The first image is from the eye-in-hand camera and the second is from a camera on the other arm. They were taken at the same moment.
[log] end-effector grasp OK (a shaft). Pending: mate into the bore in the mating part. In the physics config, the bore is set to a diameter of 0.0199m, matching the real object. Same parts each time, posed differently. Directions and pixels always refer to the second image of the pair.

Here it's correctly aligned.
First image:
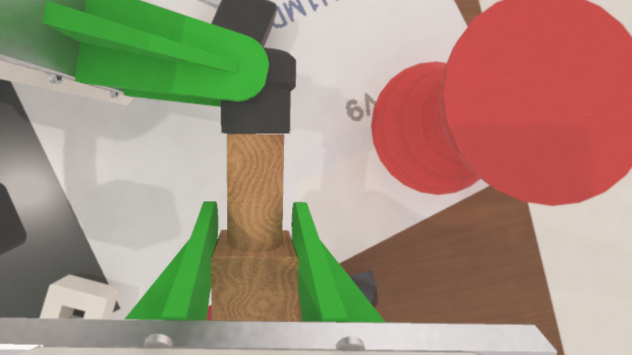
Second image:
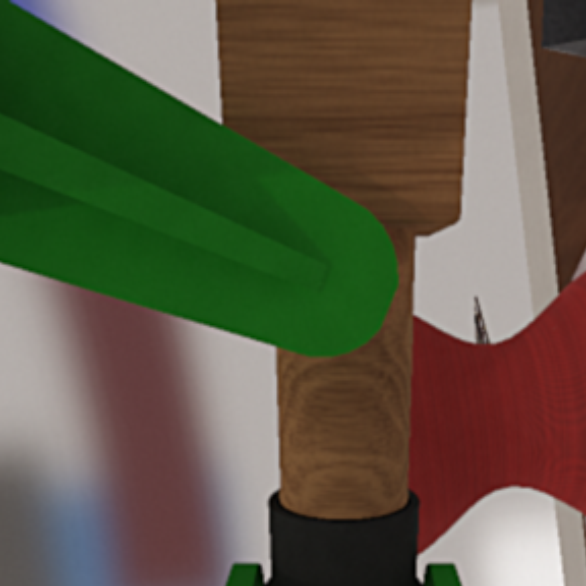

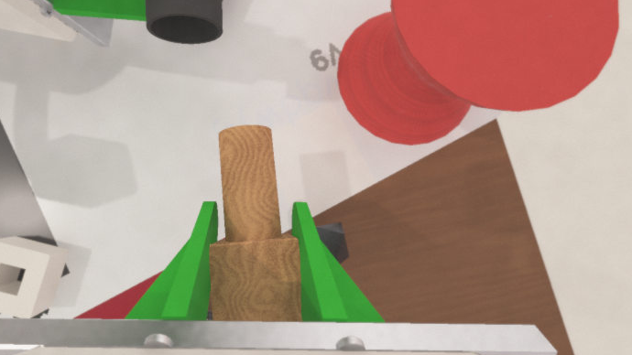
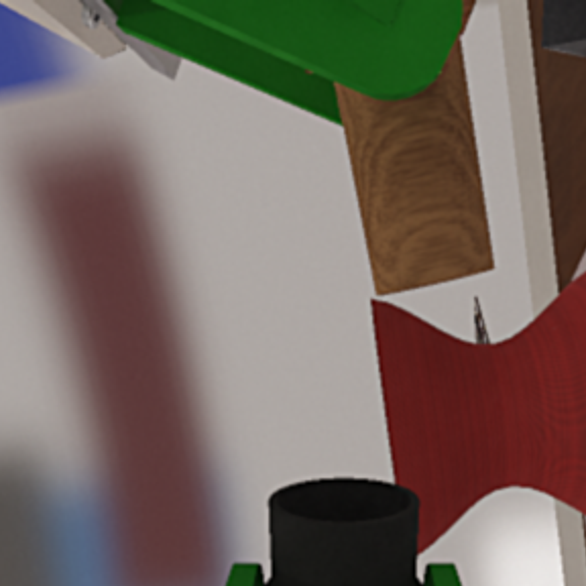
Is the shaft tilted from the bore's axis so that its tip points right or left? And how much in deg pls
right, 12°
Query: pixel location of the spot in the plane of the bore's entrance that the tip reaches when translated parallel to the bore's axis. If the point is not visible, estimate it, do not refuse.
[426, 468]

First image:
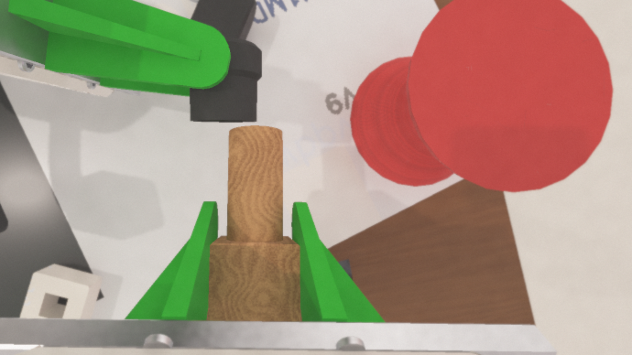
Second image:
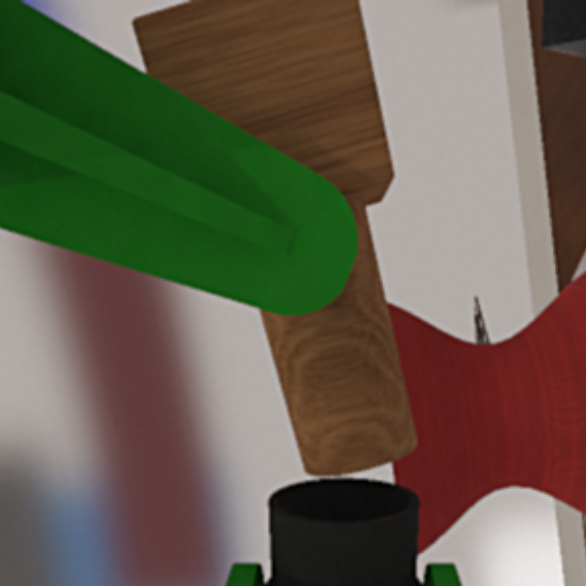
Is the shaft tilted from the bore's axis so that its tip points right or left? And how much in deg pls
right, 14°
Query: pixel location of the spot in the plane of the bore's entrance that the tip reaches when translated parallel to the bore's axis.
[360, 478]
